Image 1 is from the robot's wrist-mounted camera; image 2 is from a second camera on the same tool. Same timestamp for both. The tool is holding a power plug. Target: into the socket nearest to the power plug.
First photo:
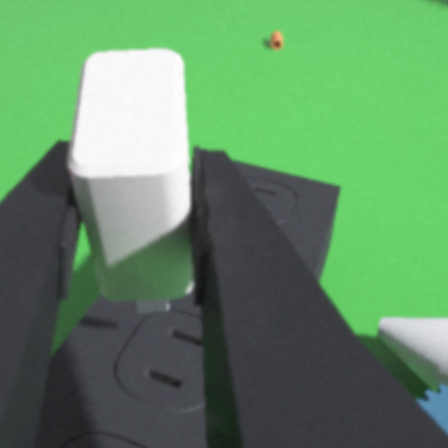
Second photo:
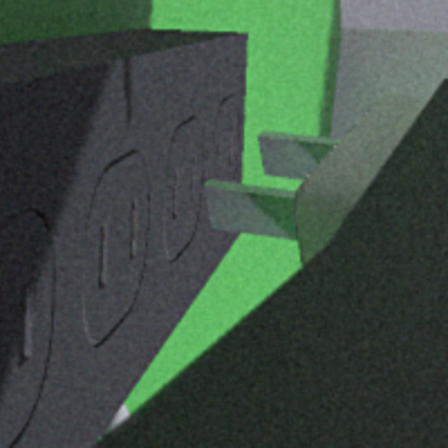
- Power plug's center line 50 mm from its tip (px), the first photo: [130, 119]
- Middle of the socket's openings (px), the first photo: [175, 355]
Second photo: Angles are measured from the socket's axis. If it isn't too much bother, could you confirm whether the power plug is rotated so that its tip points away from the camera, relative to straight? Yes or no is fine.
Yes
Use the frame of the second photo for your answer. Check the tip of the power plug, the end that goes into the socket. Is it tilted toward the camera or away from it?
Away from it
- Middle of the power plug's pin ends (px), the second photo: [236, 177]
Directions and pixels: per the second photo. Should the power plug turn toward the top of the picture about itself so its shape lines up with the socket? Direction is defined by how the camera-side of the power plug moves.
Yes
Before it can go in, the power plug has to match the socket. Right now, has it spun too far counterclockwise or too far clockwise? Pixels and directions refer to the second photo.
counterclockwise
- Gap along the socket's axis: 13.2 mm
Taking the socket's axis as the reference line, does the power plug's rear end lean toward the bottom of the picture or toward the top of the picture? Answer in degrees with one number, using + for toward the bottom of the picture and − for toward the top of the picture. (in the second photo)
6
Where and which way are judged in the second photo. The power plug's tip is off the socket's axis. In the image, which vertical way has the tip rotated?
Up
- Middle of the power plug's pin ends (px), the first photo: [154, 281]
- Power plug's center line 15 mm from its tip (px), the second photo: [339, 190]
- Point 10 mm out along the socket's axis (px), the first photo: [179, 316]
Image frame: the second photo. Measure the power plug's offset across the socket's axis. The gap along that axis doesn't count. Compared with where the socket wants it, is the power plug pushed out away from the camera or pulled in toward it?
Pushed out
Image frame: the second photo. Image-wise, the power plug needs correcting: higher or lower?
Lower
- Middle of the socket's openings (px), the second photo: [119, 242]
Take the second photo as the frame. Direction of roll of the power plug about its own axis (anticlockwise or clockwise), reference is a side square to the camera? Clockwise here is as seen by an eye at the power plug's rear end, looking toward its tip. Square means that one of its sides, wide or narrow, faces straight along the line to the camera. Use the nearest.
Anticlockwise
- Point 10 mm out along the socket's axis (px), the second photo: [202, 242]
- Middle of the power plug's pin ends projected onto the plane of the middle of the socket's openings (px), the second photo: [131, 175]
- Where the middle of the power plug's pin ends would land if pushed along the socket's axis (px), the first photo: [149, 331]
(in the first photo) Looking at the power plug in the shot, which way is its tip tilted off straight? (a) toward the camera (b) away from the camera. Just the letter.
b
